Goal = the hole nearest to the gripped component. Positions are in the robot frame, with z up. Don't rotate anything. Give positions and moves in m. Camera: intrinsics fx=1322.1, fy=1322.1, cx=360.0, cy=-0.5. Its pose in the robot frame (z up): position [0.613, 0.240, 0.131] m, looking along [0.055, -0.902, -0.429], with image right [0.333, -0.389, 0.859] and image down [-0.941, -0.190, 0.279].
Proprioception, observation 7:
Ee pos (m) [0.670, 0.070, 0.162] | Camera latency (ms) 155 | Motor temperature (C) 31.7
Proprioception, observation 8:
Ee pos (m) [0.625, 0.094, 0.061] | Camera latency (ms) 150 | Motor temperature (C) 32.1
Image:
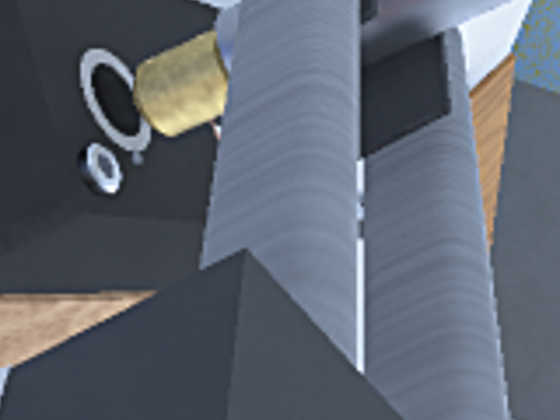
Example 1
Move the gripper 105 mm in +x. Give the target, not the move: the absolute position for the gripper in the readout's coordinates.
[0.730, 0.094, 0.061]

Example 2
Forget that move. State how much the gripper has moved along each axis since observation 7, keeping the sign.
[-0.045, 0.024, -0.101]
